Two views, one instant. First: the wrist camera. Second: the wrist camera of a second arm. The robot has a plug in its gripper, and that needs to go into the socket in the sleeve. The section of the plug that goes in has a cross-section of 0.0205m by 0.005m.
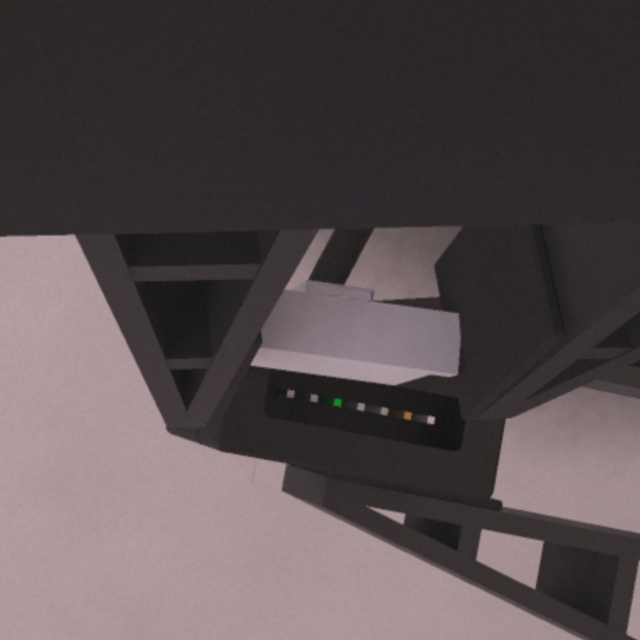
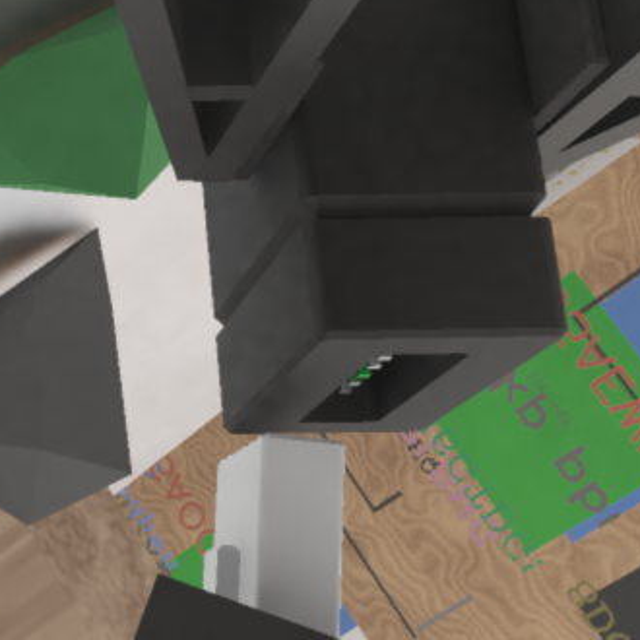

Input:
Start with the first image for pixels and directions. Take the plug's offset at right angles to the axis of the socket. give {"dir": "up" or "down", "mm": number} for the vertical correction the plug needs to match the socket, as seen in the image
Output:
{"dir": "down", "mm": 5.4}
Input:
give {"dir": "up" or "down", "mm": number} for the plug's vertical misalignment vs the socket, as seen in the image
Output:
{"dir": "up", "mm": 5.4}
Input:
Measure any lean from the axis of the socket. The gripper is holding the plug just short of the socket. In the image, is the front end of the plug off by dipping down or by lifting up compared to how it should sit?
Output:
down
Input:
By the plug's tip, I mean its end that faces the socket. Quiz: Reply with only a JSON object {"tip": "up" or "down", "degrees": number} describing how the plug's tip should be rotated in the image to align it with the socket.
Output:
{"tip": "up", "degrees": 7.3}
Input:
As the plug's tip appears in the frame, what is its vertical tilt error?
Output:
Tip tilted down
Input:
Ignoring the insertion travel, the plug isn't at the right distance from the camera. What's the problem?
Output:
It's too close to the camera.
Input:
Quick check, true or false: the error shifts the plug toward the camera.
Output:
True
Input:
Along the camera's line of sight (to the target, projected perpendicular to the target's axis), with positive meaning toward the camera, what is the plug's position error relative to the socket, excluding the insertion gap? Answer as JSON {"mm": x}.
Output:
{"mm": 8.3}
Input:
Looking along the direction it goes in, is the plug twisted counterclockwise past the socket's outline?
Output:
Yes.
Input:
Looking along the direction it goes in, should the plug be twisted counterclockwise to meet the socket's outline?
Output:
No.
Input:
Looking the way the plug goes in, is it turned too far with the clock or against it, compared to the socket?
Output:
Against it
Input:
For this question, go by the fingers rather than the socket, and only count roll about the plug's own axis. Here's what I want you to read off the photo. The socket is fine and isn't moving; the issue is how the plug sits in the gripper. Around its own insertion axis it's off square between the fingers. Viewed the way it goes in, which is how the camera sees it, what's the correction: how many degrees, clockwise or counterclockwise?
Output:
9.4 degrees counterclockwise
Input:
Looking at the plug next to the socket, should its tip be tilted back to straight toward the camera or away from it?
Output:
Its tip should be tilted back toward the camera.
